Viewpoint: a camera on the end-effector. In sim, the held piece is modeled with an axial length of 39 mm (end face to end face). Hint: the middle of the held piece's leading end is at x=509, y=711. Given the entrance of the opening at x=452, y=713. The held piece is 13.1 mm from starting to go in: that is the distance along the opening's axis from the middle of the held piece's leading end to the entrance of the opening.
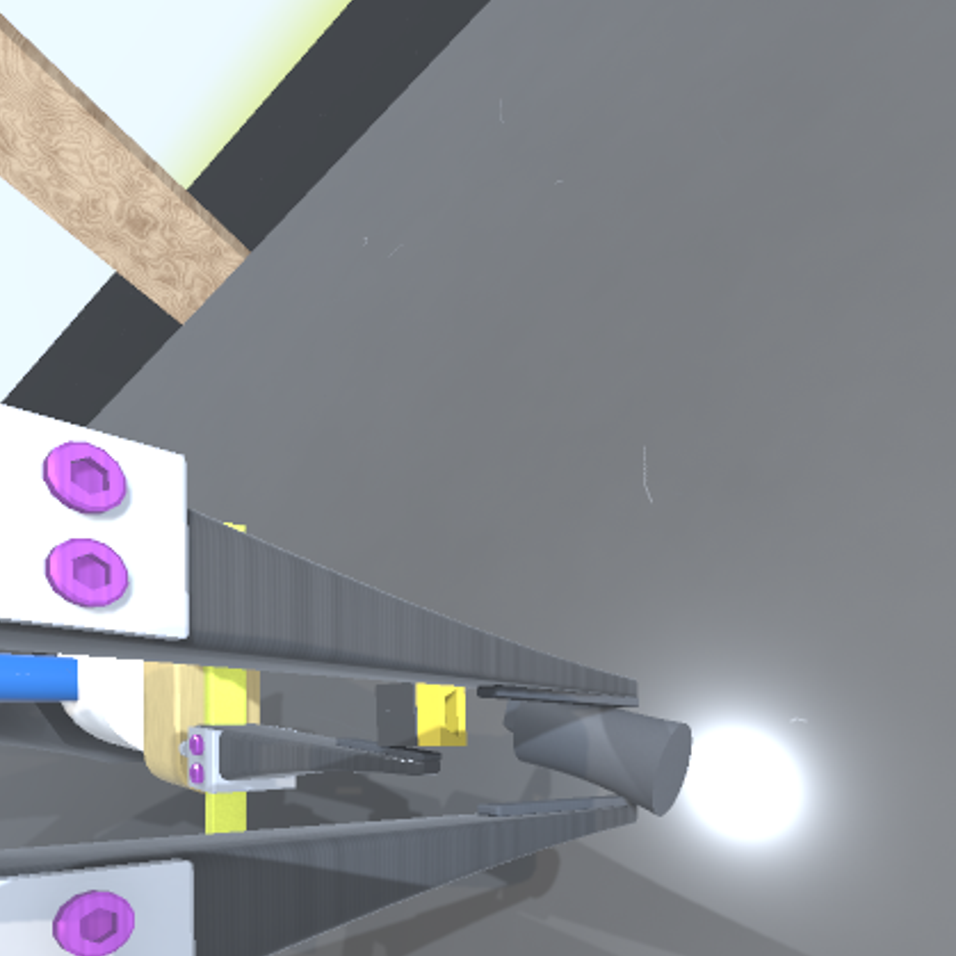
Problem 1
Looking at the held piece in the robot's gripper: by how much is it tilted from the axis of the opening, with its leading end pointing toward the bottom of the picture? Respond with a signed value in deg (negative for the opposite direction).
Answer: -17
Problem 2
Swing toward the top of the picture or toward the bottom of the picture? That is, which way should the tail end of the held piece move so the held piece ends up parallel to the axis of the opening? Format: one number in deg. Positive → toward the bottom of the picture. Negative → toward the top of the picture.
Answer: -17
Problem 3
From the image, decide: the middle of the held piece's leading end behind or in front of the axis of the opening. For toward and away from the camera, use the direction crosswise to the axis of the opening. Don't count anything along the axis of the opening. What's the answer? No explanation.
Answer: Behind
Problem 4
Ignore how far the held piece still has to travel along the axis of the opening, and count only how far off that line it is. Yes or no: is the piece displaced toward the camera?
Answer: No
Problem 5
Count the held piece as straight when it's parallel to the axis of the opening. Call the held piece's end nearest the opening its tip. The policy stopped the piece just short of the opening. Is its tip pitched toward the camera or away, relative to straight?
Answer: Its tip is pitched toward the camera.
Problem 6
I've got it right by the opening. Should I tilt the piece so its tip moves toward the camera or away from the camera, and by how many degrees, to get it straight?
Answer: Tip away from the camera, 7°
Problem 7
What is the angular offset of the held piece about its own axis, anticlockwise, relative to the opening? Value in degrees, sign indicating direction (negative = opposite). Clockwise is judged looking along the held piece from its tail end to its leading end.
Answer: -2
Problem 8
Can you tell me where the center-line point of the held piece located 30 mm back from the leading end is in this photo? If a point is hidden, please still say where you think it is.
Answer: x=630, y=755
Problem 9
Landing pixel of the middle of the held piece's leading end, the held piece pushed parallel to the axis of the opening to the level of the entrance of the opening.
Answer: x=467, y=713
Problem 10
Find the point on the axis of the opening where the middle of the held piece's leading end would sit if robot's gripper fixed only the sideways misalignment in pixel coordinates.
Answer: x=493, y=711
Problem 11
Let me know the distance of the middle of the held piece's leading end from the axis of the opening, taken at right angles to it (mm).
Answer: 4 mm
